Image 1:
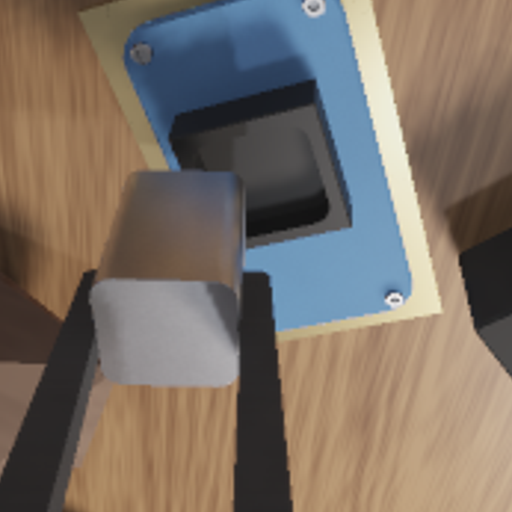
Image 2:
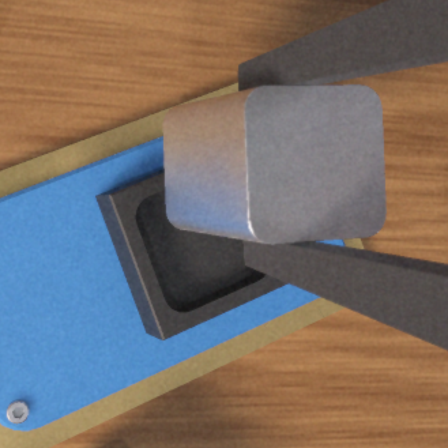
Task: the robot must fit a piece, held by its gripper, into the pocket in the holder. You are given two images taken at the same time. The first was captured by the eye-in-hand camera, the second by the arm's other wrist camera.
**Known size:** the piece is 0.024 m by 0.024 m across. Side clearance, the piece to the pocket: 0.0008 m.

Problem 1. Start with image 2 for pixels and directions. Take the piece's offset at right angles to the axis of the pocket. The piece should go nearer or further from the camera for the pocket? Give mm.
Further, 1.2 mm.
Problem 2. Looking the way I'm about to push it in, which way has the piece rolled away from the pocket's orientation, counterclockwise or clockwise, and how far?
Clockwise, 18°.
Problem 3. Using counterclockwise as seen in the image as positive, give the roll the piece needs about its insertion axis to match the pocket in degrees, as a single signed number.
18
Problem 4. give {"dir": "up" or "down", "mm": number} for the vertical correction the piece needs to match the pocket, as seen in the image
{"dir": "down", "mm": 14.7}
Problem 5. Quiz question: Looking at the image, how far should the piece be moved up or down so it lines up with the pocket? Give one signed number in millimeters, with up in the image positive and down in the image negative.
-14.7 mm
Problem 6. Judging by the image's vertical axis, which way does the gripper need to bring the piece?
Down
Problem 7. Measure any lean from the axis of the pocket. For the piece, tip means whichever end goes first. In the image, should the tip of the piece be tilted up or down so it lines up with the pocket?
down
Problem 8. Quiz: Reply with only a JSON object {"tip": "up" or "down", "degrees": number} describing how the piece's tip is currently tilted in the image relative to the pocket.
{"tip": "up", "degrees": 3}
